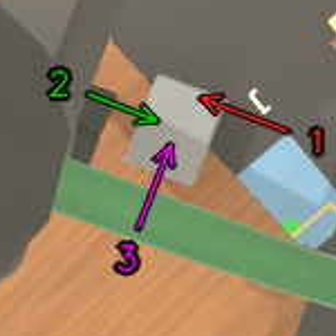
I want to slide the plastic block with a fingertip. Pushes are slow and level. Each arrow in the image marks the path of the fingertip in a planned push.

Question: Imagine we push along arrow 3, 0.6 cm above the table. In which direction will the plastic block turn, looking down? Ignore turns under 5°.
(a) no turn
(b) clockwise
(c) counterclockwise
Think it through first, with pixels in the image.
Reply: The push goes from [138, 228] to [170, 146].
In the image, it goes mostly up.
The center of mass is at [176, 129].
The push's line passes through the center of mass.
Pushing up, through the center of mass, slides it with almost no turn.
Answer: a
